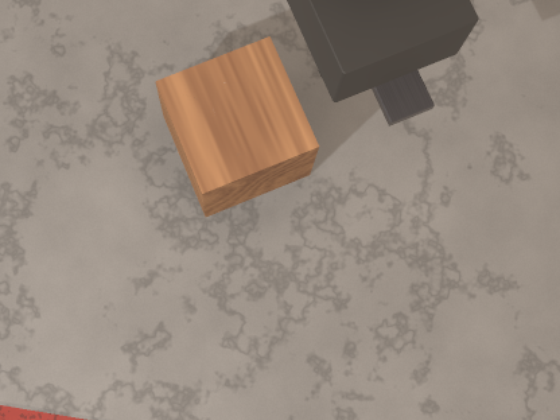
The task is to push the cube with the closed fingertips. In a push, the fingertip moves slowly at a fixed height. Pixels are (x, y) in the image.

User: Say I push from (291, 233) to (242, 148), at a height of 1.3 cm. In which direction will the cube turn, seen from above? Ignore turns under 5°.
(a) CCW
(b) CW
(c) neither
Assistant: c
